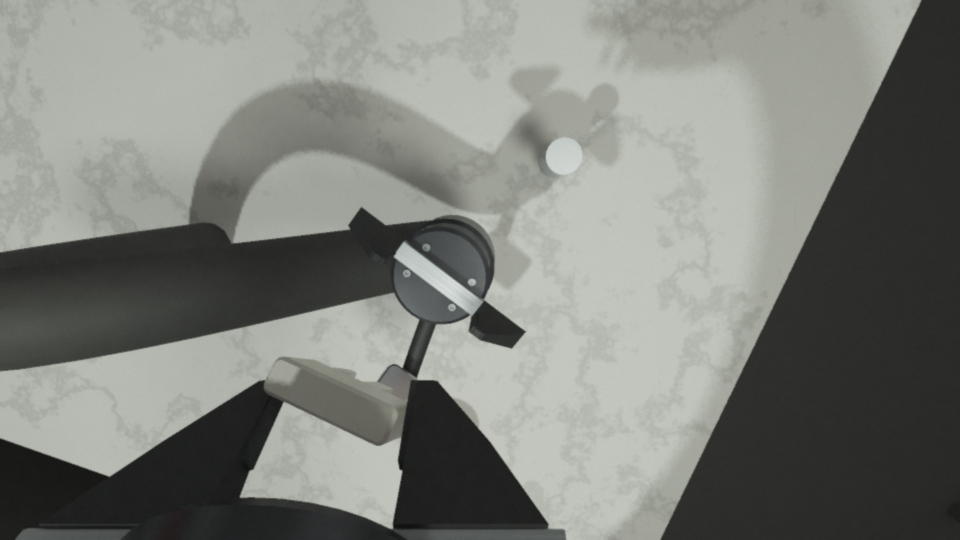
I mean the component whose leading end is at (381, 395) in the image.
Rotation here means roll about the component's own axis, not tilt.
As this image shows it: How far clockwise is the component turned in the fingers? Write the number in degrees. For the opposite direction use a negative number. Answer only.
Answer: 22
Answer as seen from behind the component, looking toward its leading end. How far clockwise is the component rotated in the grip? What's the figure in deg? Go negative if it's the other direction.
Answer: 22
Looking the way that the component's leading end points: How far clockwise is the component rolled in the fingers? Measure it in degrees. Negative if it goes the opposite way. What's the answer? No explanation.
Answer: 22
